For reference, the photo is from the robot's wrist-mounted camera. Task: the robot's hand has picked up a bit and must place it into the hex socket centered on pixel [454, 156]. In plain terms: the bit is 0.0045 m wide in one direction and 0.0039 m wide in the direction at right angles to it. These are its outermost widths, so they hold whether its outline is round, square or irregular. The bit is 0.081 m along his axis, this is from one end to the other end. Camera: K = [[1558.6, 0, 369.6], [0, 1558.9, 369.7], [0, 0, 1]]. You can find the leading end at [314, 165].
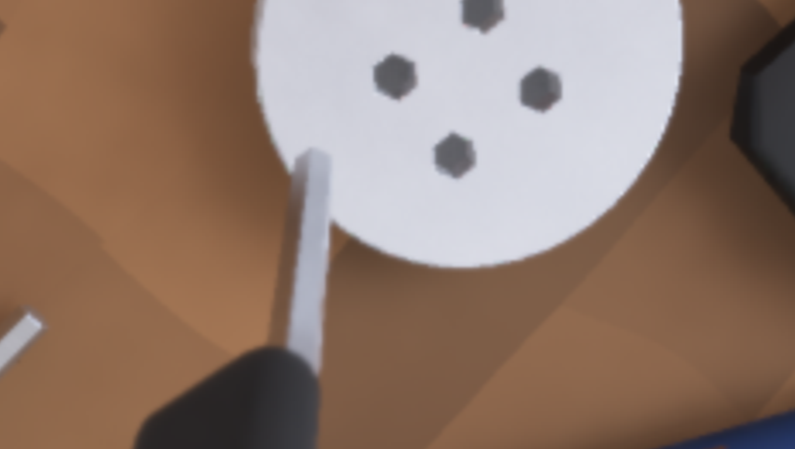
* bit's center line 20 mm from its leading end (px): [307, 227]
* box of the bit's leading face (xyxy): [295, 146, 333, 185]
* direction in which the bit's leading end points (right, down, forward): [0.00, -0.41, 0.91]
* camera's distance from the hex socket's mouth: 18.0 cm
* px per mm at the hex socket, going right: 8.6
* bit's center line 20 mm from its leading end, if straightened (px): [331, 208]
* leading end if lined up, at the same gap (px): [467, 171]
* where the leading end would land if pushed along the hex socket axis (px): [307, 150]

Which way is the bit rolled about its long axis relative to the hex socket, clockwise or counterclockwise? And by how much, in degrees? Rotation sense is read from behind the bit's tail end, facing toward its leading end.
1.5° clockwise

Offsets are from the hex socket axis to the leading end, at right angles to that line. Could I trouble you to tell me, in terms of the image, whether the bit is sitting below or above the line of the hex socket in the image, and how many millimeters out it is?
Above, 1 mm

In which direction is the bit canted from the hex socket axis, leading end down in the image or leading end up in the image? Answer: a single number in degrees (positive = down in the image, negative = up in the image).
-5.4

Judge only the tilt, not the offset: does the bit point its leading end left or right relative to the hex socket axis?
right
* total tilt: 8.6°
